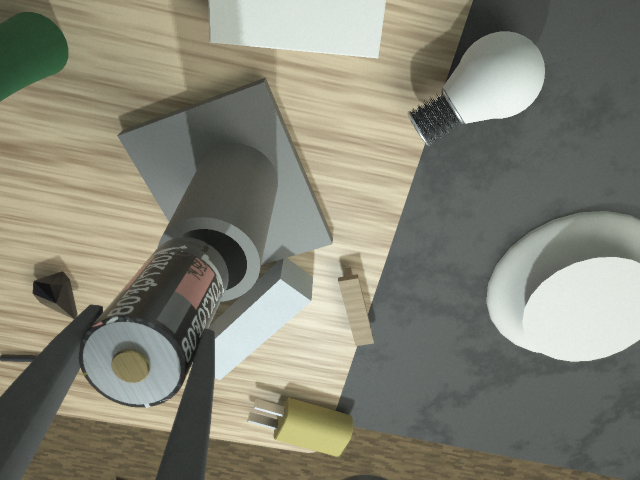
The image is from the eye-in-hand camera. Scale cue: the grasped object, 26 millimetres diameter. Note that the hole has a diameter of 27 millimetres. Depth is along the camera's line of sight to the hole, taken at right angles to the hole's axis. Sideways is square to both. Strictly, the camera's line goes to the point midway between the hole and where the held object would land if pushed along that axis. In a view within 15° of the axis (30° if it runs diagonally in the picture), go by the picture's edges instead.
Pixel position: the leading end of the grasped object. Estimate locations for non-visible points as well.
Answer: (189, 273)
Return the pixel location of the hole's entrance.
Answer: (208, 261)
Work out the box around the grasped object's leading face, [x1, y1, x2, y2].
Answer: [149, 236, 228, 308]
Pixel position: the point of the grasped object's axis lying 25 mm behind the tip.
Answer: (164, 312)
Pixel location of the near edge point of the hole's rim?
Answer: (220, 231)
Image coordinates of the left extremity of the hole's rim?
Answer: (171, 248)
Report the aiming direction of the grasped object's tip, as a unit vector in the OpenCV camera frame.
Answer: [0.04, -0.36, 0.93]
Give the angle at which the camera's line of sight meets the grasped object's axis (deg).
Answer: 30
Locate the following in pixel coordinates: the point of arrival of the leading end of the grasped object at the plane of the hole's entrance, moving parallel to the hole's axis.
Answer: (198, 251)
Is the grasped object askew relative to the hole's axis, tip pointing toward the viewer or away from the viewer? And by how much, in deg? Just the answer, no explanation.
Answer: 9° away
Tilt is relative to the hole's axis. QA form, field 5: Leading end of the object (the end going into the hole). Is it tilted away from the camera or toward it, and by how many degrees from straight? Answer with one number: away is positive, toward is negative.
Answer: 9°
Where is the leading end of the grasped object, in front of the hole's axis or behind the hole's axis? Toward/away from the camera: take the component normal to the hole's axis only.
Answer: In front
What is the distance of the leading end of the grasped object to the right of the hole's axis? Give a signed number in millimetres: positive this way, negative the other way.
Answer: -4.6
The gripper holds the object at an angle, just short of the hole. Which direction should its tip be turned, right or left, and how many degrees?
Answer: Left, 5 degrees
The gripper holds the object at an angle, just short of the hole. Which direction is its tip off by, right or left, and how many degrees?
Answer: Right, 5 degrees
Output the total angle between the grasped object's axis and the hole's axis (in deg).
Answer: 11
